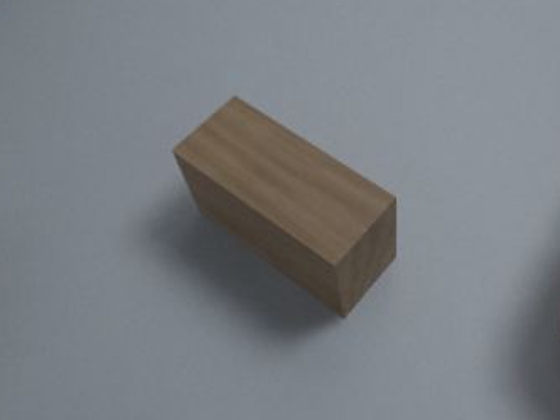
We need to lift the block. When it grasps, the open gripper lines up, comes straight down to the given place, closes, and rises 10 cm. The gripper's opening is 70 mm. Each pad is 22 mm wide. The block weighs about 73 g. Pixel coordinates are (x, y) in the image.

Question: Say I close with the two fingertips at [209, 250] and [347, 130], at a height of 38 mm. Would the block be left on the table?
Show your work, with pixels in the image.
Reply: Way in: clear.
The fingers overlap it by 6 mm from their tips.
Width at the pads: 34 mm
Once gripped, the pads press on it head-on.
Weight: about 73 g
Center of mass: [288, 205], 1 mm horizontally from the middle of where it's gripped
The pads can hold that.
Answer: No.
